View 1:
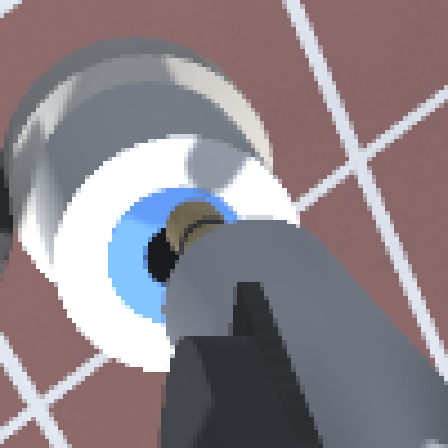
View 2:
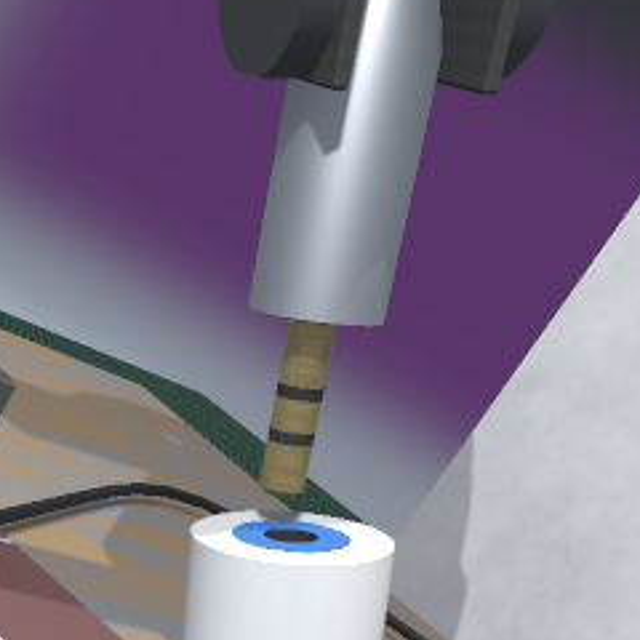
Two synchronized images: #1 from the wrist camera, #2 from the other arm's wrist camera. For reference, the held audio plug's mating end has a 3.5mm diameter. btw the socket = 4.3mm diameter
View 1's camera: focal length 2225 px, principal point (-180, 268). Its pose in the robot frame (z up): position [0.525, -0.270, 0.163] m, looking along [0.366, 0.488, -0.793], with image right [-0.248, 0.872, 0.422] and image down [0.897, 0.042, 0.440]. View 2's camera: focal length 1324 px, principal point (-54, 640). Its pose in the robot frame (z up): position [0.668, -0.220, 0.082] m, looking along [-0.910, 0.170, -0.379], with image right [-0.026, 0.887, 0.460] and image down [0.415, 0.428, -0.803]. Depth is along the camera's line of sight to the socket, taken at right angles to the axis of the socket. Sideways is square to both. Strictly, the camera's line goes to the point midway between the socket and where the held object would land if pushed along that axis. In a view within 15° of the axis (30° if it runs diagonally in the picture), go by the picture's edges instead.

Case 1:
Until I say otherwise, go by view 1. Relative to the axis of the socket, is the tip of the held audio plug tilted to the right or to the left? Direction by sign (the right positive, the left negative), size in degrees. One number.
-3
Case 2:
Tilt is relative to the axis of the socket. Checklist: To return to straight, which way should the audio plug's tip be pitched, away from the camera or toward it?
The tip should be pitched 4° away from the camera.
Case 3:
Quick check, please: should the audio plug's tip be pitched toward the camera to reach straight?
No
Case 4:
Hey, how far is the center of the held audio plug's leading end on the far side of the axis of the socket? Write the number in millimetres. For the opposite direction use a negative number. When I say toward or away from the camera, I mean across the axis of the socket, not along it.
-2.5
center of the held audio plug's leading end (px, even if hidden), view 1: (191, 222)
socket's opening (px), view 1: (178, 256)
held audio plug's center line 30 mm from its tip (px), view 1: (339, 419)
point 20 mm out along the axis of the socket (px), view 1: (235, 368)
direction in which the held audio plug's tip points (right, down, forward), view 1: [-0.08, -0.34, 0.94]
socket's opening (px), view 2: (291, 536)
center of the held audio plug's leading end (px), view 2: (280, 493)
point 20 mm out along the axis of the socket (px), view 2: (319, 271)
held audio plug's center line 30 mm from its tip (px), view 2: (359, 86)
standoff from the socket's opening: 2.7 mm
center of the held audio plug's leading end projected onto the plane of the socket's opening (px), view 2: (276, 525)
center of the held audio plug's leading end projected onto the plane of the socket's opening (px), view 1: (184, 210)
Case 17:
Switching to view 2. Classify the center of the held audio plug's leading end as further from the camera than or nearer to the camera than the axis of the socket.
further
